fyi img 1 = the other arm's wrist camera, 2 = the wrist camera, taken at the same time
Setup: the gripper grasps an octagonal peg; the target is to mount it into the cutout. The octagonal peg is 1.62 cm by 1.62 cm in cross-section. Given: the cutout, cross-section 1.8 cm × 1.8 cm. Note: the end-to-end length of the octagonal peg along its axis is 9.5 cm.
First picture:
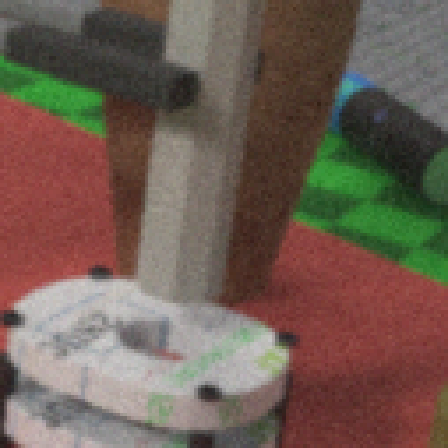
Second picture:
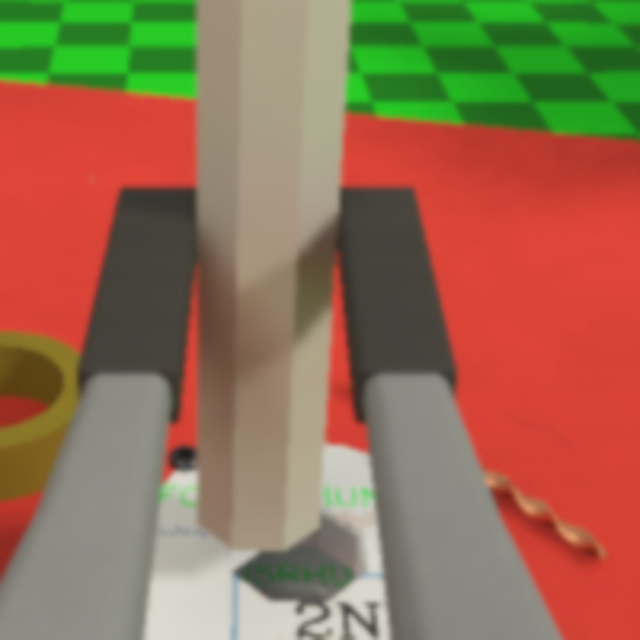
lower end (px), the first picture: (178, 287)
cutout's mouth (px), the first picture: (165, 337)
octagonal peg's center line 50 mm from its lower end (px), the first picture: (211, 49)
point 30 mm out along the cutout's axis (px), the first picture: (183, 198)
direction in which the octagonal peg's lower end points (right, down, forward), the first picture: [-0.15, 0.91, 0.39]
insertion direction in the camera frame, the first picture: [-0.15, 0.91, 0.39]
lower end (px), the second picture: (258, 508)
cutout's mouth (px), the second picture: (296, 550)
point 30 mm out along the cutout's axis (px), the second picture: (305, 374)
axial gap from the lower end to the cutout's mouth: 9 mm
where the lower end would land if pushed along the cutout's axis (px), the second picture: (257, 558)
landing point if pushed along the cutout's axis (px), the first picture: (172, 326)
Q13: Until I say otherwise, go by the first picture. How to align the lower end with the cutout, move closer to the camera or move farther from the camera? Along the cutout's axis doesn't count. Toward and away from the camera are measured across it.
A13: closer
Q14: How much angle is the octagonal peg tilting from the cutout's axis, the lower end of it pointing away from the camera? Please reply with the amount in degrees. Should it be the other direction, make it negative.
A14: 0
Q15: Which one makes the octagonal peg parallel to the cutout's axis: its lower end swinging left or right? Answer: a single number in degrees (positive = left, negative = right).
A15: 0
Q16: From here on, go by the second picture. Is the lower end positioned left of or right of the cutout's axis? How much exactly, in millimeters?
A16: left, 5 mm
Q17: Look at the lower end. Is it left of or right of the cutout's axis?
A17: left
